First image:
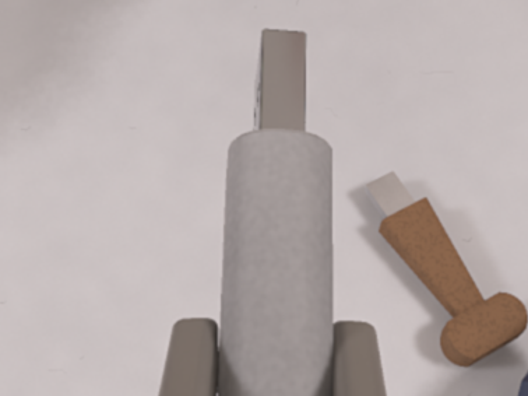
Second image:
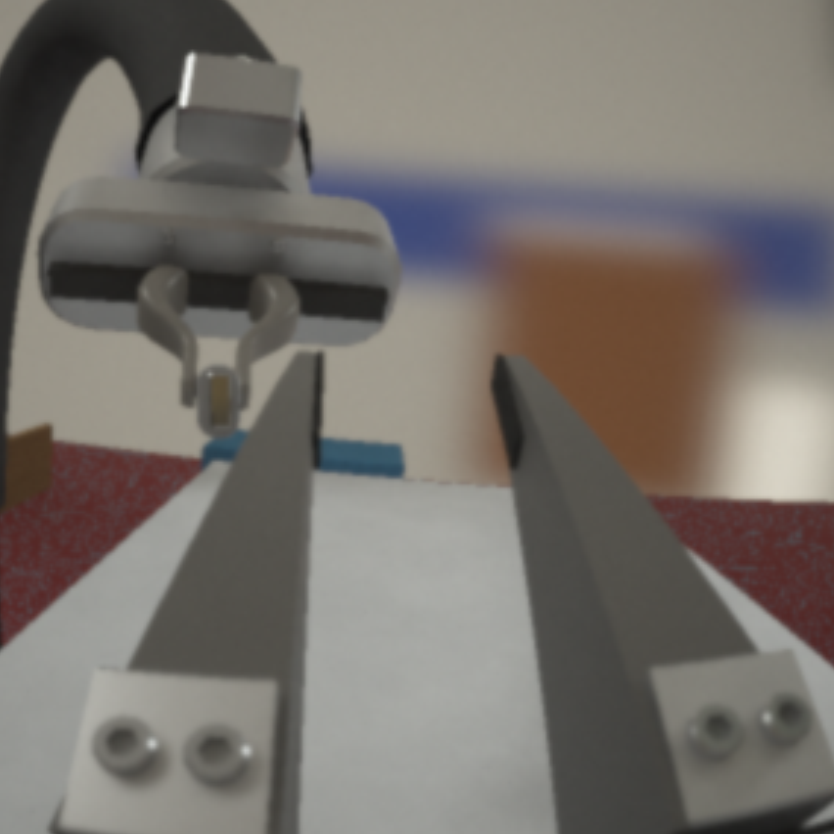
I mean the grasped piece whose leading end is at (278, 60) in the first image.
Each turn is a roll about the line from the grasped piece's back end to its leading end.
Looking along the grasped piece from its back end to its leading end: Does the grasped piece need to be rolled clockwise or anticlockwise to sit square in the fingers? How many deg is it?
5° anticlockwise
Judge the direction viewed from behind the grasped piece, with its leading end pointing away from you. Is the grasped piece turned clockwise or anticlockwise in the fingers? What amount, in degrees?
5° clockwise
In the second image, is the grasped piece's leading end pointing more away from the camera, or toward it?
Toward
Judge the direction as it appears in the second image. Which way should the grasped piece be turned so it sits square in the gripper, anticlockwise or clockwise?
Clockwise
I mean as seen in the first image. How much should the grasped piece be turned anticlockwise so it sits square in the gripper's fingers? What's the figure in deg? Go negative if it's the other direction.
5
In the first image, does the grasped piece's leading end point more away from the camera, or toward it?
Away
